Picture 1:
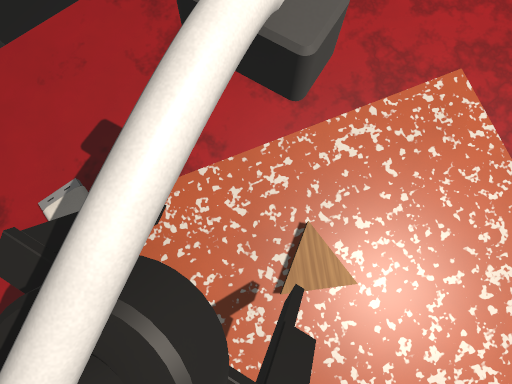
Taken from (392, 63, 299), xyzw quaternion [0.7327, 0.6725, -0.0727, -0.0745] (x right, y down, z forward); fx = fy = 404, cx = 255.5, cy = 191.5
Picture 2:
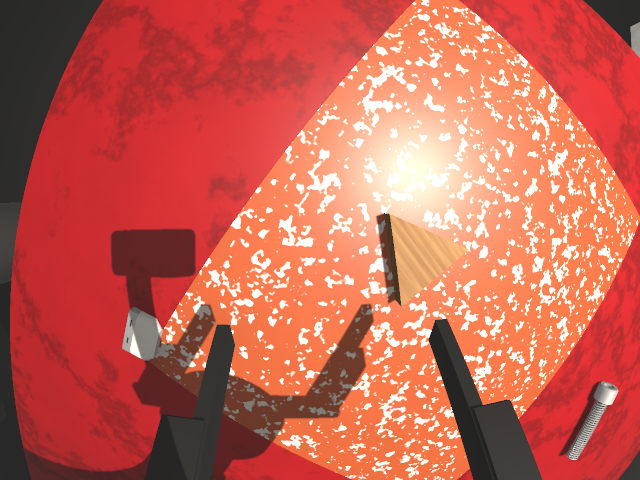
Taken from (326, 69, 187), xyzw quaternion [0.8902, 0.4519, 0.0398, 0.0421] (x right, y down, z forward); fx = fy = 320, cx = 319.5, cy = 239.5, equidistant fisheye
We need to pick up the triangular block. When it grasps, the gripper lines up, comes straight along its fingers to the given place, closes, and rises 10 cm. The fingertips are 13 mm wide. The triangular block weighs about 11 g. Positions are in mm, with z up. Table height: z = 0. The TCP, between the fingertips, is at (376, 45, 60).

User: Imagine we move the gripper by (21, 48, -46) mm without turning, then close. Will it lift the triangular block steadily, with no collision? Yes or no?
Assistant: No

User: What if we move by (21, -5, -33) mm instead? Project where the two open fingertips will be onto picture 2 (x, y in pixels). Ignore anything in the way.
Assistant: (264, 343) and (421, 338)

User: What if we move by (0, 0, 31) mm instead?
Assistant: (214, 366) and (459, 358)

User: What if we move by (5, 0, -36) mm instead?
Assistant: (254, 315) and (413, 311)

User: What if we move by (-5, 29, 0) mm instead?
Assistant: (276, 287) and (474, 281)

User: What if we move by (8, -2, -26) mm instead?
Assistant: (250, 327) and (417, 323)

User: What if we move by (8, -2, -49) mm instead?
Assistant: (257, 313) and (406, 309)

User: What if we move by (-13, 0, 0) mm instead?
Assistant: (213, 310) and (417, 307)

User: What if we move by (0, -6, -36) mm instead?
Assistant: (238, 314) and (399, 311)
